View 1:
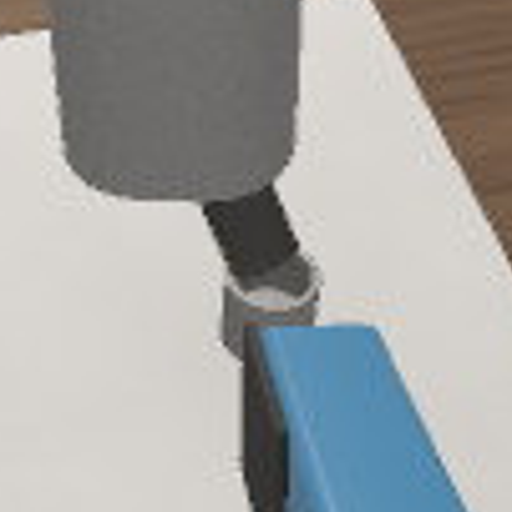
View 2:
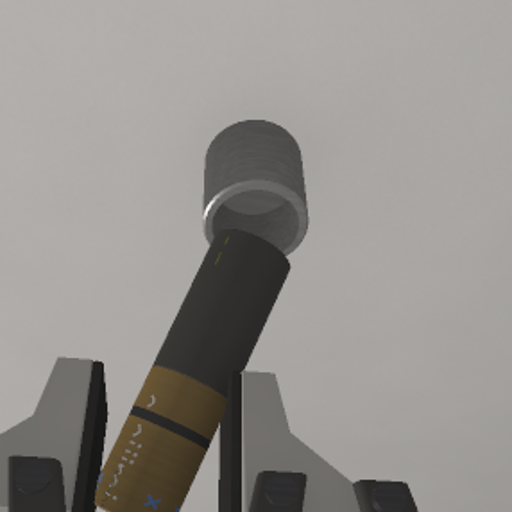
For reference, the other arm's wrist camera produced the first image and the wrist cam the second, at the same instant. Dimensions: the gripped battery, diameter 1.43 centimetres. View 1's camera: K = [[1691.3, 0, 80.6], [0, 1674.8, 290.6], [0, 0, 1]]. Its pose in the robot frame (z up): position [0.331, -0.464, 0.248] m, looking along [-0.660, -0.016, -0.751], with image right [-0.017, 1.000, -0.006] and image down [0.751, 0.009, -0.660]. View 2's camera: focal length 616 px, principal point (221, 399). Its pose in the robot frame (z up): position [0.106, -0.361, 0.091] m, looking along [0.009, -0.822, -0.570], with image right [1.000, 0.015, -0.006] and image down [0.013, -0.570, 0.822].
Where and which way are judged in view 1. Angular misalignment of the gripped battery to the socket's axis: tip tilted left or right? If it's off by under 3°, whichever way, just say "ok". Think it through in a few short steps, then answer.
Tip at (264, 259)
10 mm back along its center line: (245, 215)
If it were straight, that would be at (268, 224)
The difference has a component of 24.4 px left
At about 5.33 px/mm, that's 24.4 / 5.33 = 4.6 mm
Its tail end leans asin(4.6 / 10) = 27° that way, so its tip points right
Answer: right
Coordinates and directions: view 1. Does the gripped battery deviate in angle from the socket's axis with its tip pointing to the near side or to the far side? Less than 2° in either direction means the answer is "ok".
near side
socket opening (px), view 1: (273, 274)
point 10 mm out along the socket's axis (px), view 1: (277, 239)
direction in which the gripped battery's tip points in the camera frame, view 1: [0.40, 0.85, 0.34]
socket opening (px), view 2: (255, 226)
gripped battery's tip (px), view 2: (253, 250)
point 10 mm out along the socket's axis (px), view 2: (257, 267)
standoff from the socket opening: 3.9 mm
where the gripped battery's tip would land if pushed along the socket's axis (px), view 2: (253, 235)
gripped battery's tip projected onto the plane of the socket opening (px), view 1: (263, 273)
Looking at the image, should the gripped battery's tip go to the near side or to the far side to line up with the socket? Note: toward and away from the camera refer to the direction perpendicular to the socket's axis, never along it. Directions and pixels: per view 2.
near side
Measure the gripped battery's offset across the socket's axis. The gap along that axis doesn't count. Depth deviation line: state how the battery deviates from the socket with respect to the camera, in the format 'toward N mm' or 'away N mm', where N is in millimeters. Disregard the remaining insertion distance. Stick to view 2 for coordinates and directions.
away 1.9 mm
